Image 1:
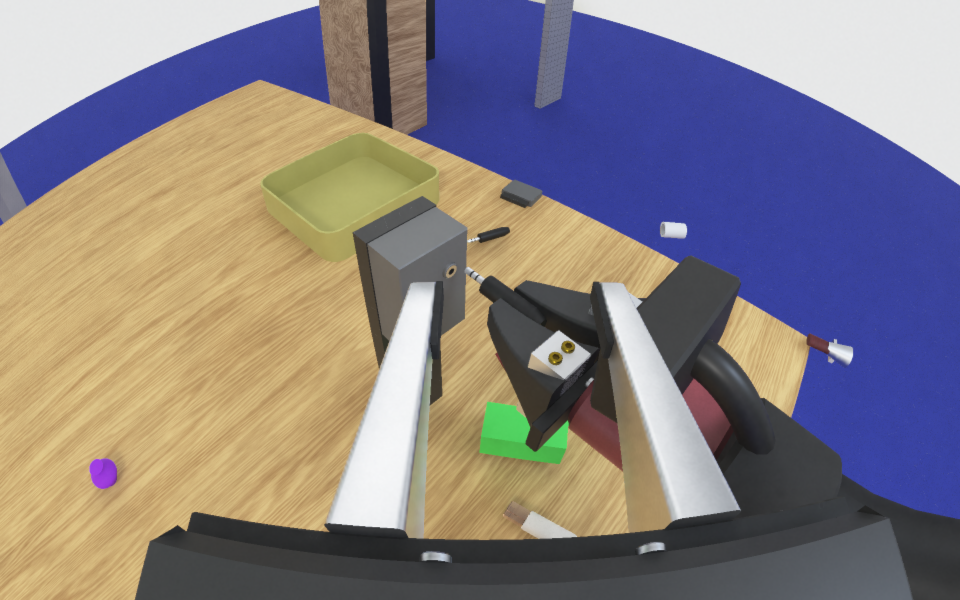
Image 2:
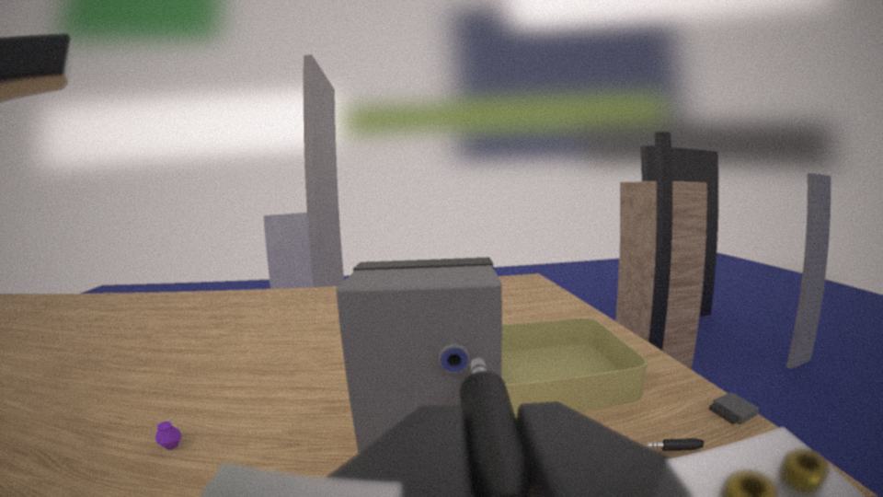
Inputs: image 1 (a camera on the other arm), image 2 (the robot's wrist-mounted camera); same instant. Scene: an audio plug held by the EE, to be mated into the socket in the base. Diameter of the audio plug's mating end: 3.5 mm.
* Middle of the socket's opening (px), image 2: x=454, y=360
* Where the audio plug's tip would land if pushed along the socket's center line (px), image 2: x=476, y=356
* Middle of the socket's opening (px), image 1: x=451, y=271
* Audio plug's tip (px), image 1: x=466, y=269
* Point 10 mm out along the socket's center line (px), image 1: x=465, y=282
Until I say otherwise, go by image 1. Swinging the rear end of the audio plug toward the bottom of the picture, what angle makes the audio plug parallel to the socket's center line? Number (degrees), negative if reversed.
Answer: -0.2
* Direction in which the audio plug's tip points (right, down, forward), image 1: [-0.71, -0.54, 0.44]
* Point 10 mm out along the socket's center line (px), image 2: x=455, y=377
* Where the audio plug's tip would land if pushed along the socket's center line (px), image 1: x=459, y=264
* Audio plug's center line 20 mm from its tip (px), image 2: x=485, y=405
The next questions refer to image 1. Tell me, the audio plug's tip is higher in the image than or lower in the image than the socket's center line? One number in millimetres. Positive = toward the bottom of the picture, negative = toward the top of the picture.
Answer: -5
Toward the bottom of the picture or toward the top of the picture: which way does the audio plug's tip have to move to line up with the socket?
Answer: Down
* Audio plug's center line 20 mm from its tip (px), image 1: x=495, y=291
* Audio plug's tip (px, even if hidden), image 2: x=477, y=363
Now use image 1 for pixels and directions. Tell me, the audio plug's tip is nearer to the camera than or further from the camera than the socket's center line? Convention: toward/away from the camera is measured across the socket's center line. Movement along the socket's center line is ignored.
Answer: Further
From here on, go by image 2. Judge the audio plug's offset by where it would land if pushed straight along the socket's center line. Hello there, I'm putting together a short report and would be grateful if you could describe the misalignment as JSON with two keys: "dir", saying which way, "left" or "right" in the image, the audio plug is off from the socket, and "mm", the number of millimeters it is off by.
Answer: {"dir": "right", "mm": 6}
